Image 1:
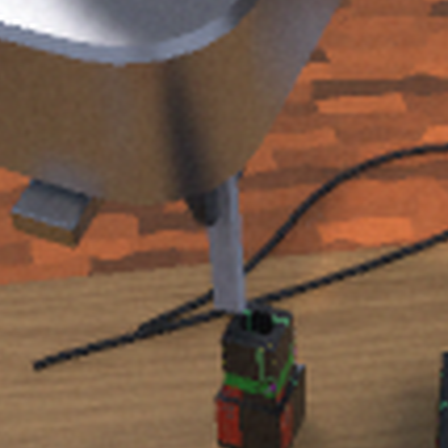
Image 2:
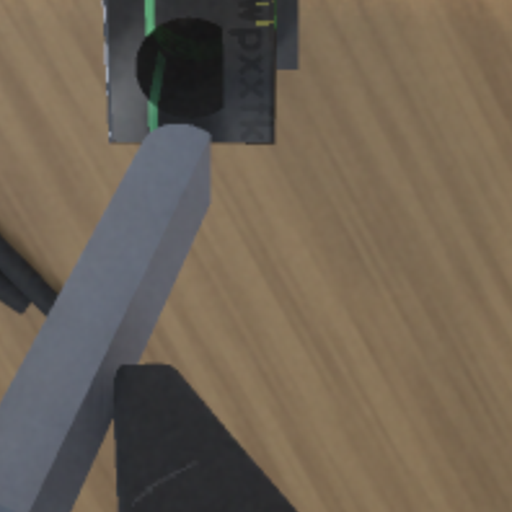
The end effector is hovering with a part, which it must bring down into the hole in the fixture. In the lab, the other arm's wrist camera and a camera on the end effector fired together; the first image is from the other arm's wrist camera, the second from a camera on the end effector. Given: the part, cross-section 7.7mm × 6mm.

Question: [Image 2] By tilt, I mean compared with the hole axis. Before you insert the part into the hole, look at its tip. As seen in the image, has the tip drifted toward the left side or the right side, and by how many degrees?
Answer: The right side, 10 degrees
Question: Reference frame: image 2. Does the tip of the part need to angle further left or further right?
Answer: Further left
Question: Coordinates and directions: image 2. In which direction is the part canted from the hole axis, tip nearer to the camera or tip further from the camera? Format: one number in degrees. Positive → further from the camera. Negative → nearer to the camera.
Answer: -7
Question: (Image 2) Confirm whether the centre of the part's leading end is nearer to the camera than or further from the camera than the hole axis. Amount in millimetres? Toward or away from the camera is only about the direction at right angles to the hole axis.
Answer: Further, 7 mm
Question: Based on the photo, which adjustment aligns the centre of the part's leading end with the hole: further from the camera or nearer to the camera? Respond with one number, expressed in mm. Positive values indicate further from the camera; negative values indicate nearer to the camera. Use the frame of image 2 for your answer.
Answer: -7
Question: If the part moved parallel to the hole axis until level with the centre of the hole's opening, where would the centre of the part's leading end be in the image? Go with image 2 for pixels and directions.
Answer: (186, 146)
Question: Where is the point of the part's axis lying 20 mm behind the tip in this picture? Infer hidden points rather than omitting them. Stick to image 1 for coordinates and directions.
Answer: (224, 234)
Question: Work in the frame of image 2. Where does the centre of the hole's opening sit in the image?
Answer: (189, 68)
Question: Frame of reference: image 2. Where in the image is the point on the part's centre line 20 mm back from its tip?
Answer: (113, 308)
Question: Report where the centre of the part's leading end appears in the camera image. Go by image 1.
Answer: (230, 305)
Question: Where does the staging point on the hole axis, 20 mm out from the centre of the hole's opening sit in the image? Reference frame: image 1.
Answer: (254, 265)
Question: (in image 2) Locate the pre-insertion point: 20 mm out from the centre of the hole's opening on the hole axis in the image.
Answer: (174, 174)
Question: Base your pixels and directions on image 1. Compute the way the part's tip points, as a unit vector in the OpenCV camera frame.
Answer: [0.08, 0.80, 0.59]
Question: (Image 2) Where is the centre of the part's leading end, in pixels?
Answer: (184, 165)
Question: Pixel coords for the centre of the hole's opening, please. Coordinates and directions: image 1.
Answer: (257, 324)
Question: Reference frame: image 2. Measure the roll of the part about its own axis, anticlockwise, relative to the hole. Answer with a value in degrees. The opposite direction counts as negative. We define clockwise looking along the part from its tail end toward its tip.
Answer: -2
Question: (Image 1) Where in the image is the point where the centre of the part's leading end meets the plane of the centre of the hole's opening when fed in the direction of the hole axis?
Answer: (231, 316)
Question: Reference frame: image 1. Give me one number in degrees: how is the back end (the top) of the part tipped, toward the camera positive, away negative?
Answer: -13°
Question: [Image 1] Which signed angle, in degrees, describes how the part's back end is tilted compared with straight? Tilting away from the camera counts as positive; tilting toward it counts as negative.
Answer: +13°
